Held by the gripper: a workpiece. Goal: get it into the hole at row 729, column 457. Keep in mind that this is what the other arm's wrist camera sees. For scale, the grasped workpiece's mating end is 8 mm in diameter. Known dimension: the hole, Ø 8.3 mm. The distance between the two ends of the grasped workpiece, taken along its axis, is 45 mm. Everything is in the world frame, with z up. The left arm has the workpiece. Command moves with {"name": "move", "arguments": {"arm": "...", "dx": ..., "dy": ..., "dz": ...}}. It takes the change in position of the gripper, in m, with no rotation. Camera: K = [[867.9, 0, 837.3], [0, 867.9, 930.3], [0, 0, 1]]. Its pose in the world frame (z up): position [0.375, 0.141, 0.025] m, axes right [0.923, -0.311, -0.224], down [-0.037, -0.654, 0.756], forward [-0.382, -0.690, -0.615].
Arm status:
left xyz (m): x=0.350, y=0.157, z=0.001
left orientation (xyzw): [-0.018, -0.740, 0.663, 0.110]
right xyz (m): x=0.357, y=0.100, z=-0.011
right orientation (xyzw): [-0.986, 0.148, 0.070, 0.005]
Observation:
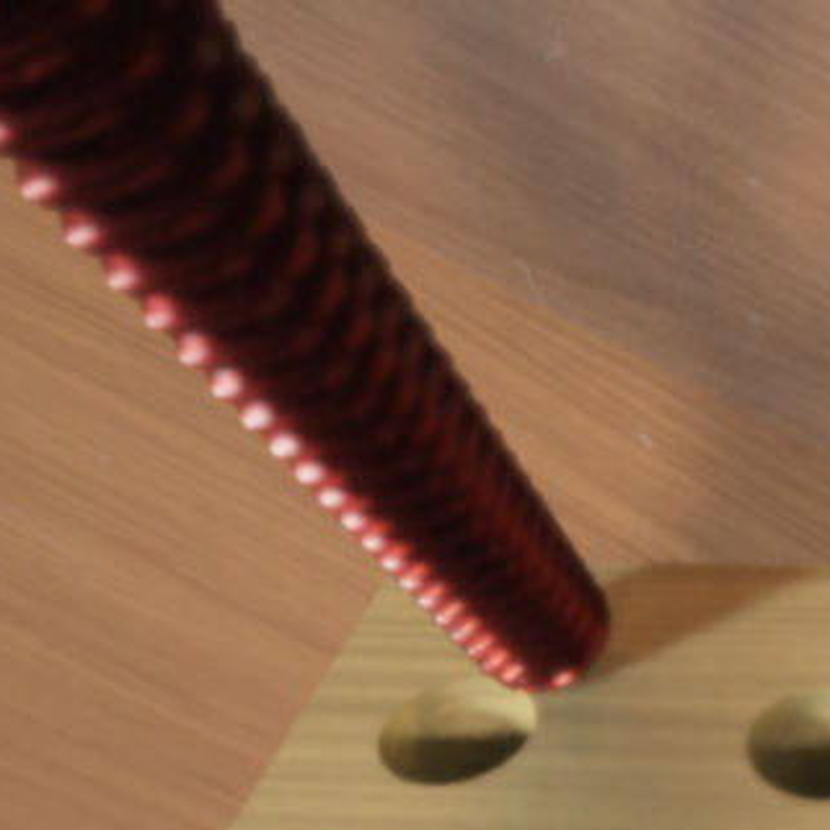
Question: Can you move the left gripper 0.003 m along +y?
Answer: {"name": "move", "arguments": {"arm": "left", "dx": 0.000, "dy": 0.003, "dz": 0.000}}

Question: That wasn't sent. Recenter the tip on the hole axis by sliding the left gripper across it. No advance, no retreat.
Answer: {"name": "move", "arguments": {"arm": "left", "dx": -0.003, "dy": 0.000, "dz": 0.007}}
